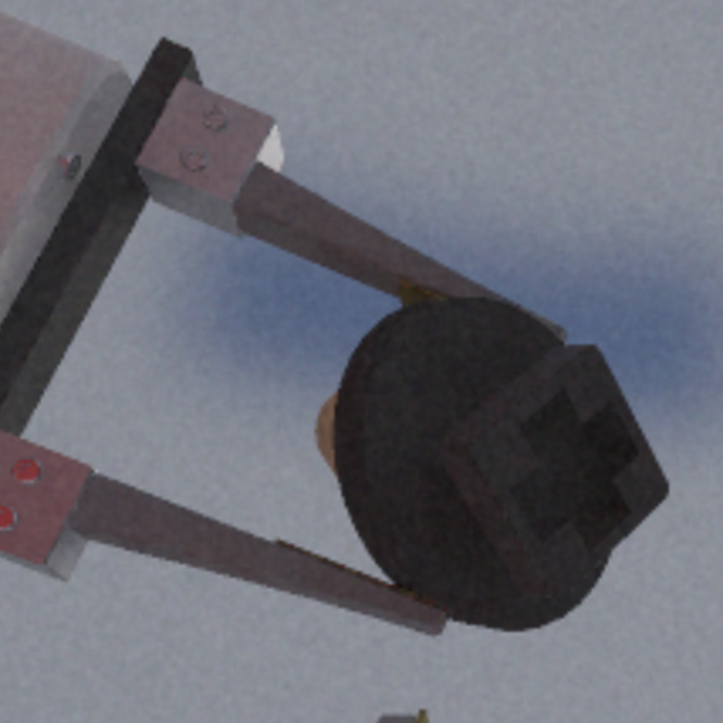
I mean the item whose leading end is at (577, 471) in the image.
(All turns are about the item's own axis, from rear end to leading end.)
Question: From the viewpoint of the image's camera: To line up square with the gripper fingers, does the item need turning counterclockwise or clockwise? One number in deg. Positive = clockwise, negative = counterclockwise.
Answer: -27
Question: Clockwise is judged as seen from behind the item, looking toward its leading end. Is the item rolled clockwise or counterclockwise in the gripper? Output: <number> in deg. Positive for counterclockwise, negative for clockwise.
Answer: 27
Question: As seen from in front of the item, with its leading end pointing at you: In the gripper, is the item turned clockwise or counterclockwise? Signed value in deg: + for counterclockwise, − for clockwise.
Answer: -27
